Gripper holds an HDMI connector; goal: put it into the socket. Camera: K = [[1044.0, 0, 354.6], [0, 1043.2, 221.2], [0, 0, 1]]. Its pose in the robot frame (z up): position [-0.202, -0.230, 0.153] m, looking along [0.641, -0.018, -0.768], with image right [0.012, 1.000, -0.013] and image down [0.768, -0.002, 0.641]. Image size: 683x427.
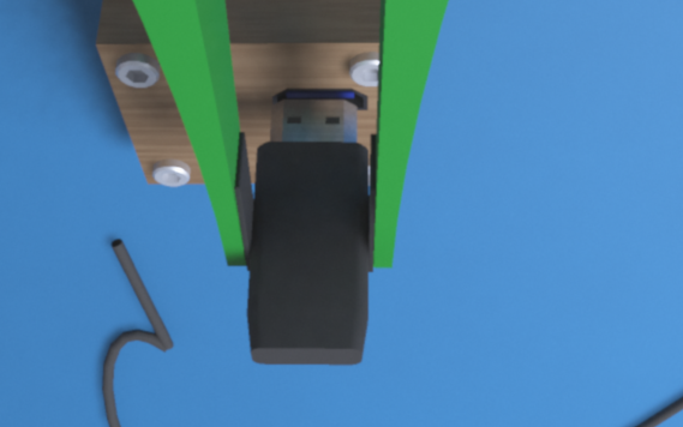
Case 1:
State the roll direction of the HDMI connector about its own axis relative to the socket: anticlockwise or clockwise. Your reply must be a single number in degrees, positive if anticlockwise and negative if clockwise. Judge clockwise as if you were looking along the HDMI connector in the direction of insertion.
-1
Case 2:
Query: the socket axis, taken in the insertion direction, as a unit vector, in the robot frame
[-0.37, 0.00, -0.93]
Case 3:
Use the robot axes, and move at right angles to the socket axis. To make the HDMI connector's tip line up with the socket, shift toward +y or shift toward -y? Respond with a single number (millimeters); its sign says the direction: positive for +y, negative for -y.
0.9
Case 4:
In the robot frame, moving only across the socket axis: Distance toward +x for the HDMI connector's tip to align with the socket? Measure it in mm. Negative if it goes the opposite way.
0.1
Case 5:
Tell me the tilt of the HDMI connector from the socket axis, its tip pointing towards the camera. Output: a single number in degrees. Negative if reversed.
0
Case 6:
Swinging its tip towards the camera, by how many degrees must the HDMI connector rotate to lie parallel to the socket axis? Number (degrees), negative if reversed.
0
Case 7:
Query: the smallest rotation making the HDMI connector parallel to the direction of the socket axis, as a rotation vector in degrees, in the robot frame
[0, 0, 0]
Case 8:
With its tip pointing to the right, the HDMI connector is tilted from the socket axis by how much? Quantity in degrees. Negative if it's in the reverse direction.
0
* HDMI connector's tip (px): (314, 106)
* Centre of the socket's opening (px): (320, 99)
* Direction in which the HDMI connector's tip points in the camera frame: [0.01, -0.88, 0.48]
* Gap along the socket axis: 1.5 mm
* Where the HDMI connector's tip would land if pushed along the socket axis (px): (314, 99)
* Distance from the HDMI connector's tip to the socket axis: 0.9 mm
